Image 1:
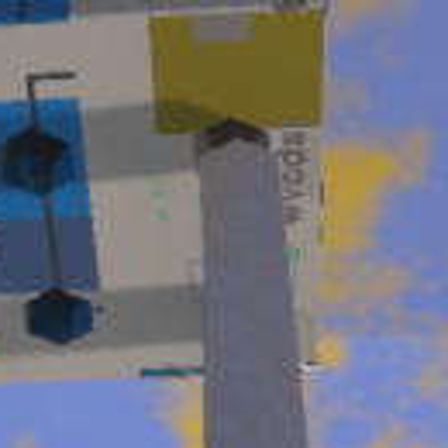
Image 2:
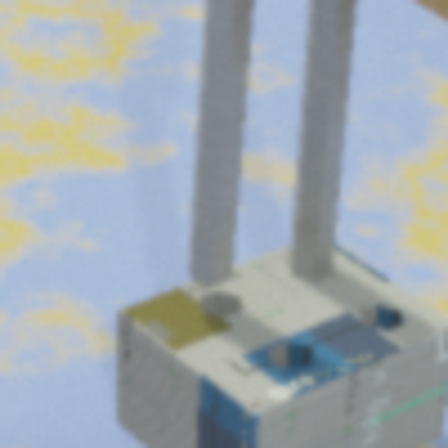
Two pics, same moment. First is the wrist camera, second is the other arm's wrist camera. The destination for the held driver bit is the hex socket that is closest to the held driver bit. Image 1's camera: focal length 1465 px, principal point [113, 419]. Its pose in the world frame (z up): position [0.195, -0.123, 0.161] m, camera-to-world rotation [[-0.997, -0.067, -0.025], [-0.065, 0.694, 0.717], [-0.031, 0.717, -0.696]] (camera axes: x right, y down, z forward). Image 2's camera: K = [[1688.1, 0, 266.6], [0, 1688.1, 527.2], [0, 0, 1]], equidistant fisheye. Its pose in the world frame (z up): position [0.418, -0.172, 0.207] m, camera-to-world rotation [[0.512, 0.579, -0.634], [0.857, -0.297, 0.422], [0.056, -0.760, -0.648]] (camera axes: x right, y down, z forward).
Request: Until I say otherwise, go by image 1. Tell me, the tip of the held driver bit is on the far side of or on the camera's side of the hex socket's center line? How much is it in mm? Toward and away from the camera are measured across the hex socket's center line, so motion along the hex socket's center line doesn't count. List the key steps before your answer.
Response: Image 1: tip at [238, 171], hex socket at [231, 153]
Image 2: tip at [209, 276], hex socket at [221, 303]
Let g be the gap along the axis, d the offset away from image 1's camera, and s the offset to the right in image 1
s ≈ 0.6 mm
In image 1 it looks 1.9 mm out along the axis: 0.58 g + 0.81 d = 1.9
In image 2 it looks 5.2 mm out along the axis: 0.84 g + 0.35 d + 0.41 s = 5.2
Solving: g = 7.0 mm, d = -2.7 mm
So: 2.7 mm to the camera's side

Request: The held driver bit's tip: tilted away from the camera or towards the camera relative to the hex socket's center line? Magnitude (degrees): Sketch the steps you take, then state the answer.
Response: If it were straight, the held driver bit would be seen about 36° from end-on
It's seen about 39° from end-on
Its tail end leans 39 - 36 = 3° away from the camera, so its tip points towards the camera
So: 3 deg towards
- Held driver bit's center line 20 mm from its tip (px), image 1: [248, 303]
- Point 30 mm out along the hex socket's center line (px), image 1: [239, 338]
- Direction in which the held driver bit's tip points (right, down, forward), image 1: [0.01, -0.75, 0.67]
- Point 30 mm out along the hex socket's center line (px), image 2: [227, 169]
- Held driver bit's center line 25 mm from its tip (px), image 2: [217, 159]
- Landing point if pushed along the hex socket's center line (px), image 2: [208, 306]
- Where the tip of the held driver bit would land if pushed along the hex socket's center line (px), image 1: [236, 132]
